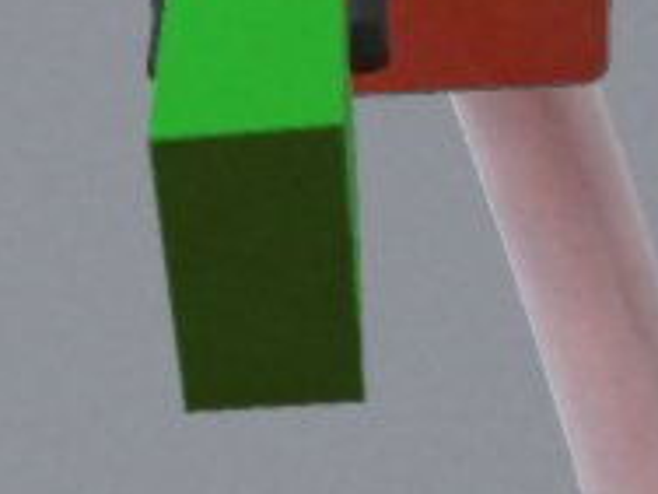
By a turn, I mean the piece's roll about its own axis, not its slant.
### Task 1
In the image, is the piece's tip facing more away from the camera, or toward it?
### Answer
toward
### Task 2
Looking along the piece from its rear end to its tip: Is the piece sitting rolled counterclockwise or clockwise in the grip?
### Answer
clockwise
